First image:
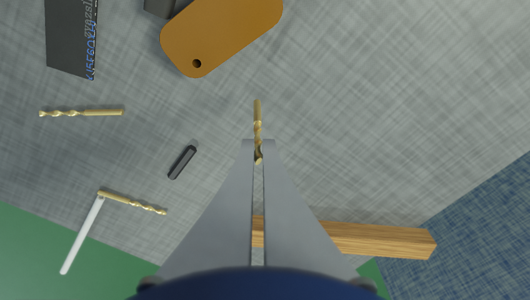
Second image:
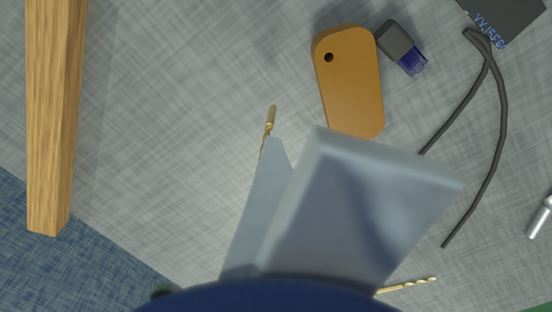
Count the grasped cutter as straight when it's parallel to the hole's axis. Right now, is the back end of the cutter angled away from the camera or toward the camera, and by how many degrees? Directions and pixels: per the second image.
Toward the camera, 1.5 degrees

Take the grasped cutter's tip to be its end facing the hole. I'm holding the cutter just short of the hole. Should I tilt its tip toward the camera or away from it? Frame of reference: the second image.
Toward the camera.

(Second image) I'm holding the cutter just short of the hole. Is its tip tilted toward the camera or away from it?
Away from the camera.

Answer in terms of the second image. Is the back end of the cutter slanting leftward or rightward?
It slants leftward.

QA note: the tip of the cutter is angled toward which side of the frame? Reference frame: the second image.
Right

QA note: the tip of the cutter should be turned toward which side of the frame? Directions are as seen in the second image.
Left

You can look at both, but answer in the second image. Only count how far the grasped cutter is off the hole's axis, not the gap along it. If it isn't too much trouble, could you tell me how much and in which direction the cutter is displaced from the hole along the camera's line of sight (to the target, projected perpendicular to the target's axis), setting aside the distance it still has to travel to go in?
16 mm away from the camera

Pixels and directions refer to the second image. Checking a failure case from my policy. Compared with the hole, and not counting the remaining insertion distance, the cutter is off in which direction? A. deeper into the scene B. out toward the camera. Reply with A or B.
A

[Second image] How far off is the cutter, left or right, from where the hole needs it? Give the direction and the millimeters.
37 mm left

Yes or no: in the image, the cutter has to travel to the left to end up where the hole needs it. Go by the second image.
No
